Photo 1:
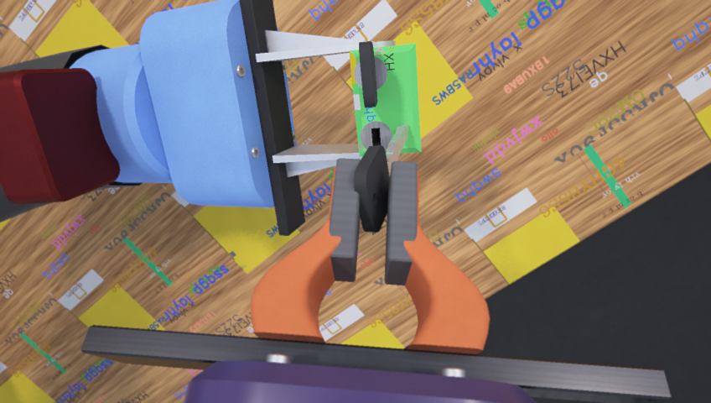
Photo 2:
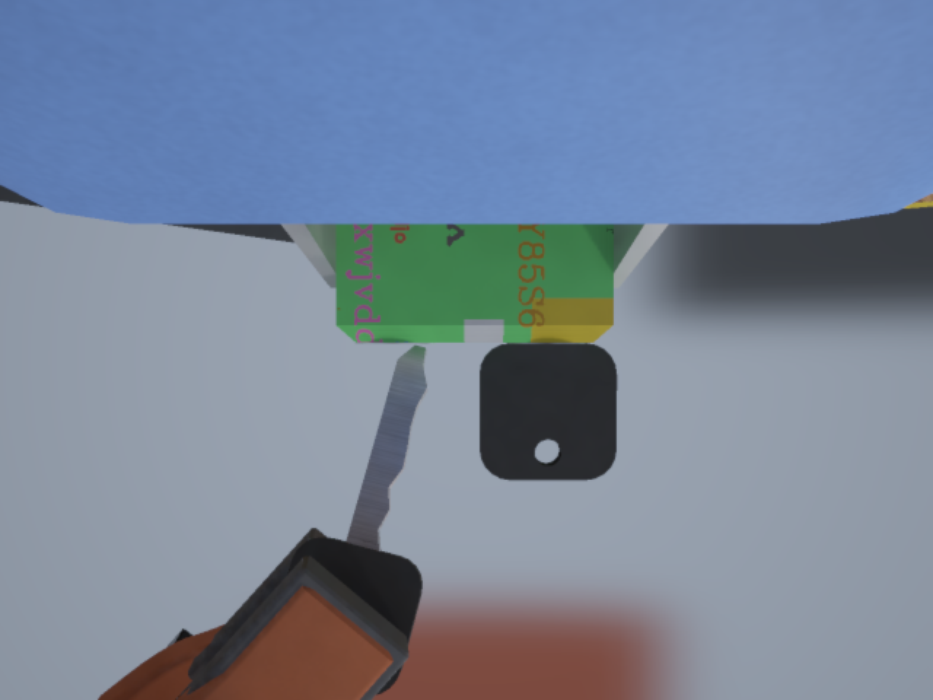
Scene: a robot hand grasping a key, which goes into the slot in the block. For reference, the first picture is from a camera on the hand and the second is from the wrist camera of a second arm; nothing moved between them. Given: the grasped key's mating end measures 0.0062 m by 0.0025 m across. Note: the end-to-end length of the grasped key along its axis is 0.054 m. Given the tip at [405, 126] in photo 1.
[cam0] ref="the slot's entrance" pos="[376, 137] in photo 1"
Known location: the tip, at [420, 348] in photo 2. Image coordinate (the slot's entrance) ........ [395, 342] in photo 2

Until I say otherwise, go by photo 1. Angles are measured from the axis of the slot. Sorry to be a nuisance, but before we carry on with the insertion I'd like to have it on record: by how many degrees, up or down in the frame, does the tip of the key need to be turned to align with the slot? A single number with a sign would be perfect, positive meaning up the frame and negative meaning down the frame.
-16°

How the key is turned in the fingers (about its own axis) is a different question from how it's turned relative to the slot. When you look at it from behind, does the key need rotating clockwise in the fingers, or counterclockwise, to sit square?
clockwise

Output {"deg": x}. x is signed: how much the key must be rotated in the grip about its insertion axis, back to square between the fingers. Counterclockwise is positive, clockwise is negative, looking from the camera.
{"deg": -12}

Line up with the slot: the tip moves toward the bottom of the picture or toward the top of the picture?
down

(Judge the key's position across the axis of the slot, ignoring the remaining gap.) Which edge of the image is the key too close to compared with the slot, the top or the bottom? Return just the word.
top

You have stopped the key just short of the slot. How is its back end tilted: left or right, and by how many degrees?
Left, 12°

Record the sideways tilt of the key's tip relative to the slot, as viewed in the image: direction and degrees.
Right, 12°
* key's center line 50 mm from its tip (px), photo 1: [368, 200]
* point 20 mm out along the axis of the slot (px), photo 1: [373, 147]
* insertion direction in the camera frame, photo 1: [0.10, -0.32, 0.94]
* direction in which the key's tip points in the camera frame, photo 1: [0.30, -0.55, 0.78]
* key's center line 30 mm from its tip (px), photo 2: [371, 525]
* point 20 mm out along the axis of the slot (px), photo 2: [395, 473]
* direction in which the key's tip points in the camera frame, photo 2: [0.25, -0.94, 0.22]
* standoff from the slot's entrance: 0.0009 m
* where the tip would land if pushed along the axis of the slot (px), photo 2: [420, 342]
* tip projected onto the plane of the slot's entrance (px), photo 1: [405, 126]

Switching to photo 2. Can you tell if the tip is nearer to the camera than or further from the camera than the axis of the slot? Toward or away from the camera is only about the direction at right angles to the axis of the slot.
further

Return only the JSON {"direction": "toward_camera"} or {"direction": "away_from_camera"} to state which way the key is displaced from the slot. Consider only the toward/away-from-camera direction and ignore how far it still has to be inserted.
{"direction": "away_from_camera"}
